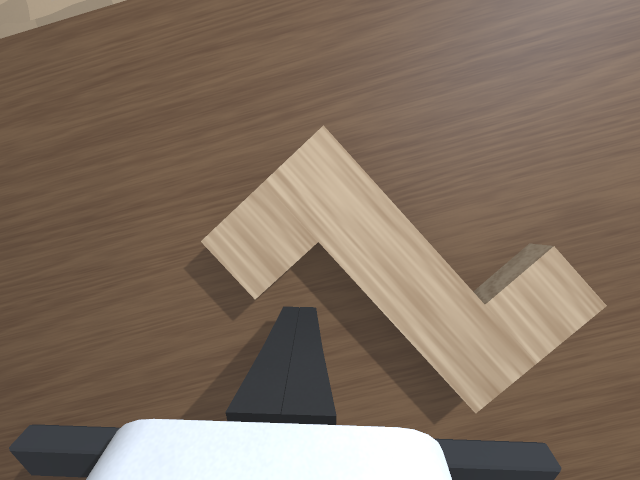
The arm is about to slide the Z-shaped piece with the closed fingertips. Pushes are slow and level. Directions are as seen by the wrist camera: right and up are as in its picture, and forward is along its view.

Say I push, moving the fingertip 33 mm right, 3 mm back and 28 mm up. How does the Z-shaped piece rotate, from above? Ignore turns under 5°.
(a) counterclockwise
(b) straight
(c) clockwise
c

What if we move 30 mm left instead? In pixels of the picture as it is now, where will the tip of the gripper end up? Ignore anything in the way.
[227, 319]

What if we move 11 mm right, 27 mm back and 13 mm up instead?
[330, 303]

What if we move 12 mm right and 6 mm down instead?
[329, 334]

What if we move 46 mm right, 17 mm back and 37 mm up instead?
[429, 227]

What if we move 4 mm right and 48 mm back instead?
[301, 378]
